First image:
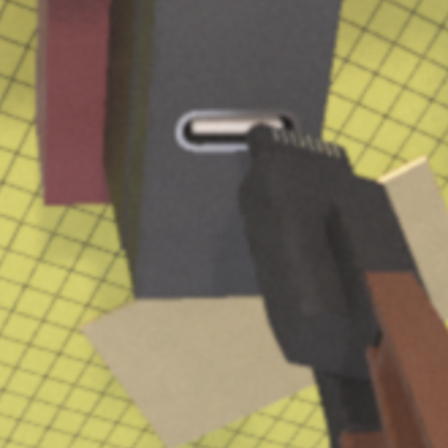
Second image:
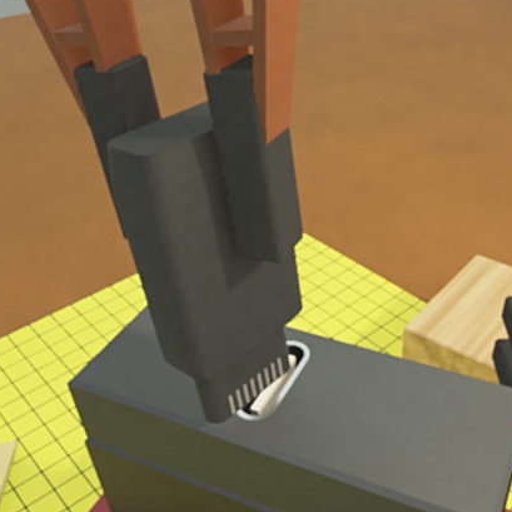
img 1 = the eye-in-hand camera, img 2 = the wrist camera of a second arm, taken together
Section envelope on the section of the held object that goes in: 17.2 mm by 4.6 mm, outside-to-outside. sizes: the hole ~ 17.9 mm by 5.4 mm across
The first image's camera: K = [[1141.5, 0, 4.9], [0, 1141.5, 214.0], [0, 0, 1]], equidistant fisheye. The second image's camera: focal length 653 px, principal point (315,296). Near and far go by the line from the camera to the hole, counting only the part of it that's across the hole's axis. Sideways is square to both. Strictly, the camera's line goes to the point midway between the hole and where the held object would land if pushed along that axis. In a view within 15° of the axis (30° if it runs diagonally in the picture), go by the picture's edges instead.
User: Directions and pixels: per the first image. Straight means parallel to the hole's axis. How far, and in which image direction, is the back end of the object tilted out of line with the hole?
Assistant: 4° to the left

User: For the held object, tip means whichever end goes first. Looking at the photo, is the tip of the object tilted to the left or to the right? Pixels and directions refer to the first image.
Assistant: To the right.

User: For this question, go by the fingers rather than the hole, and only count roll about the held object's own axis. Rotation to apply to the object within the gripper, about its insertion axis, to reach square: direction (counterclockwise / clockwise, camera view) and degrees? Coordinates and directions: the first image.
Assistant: counterclockwise, 17°

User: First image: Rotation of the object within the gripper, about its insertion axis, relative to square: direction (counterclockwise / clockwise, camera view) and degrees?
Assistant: clockwise, 17°

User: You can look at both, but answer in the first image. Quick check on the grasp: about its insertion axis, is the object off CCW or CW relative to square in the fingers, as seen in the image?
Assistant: CW

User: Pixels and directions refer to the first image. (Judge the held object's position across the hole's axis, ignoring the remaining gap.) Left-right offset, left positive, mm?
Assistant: -7.1 mm

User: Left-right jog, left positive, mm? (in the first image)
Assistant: 7.1 mm

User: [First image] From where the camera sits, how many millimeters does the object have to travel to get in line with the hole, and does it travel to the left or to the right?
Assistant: 7.1 mm, to the left

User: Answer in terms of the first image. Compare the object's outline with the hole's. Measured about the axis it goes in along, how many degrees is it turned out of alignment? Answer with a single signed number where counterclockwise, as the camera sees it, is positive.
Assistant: -17 degrees

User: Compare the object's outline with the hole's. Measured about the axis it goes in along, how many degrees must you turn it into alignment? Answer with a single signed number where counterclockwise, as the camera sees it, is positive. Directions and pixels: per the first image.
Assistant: +17 degrees

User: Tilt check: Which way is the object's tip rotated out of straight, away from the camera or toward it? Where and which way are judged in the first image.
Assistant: The tip is rotated 4° toward the camera.

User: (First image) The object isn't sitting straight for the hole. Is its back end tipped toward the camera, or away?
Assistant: Away

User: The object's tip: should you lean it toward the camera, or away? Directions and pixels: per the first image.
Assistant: away
